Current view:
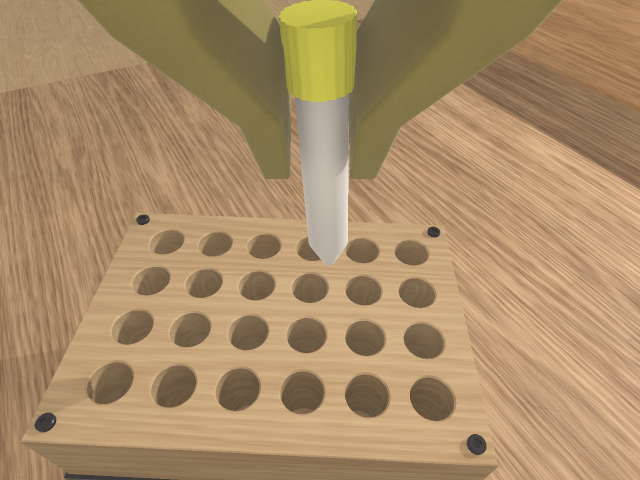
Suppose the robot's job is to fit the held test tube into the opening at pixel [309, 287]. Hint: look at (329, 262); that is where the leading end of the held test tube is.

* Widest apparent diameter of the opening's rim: 36 px
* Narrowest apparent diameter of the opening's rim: 29 px
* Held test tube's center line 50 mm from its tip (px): (322, 121)
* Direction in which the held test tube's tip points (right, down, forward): [0.05, 0.67, 0.74]
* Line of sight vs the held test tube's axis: 39°
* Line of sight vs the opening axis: 37°
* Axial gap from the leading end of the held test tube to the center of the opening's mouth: 33.1 mm
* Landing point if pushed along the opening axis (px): (326, 319)
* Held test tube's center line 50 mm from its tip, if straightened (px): (336, 119)
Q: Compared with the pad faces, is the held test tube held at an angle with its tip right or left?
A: Right
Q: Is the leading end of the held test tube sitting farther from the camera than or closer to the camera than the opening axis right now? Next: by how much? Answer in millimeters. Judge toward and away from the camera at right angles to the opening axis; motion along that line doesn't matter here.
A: Closer, 15.0 mm
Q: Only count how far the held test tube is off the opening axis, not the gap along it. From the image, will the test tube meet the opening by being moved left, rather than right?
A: Yes
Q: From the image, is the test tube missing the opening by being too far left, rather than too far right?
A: No
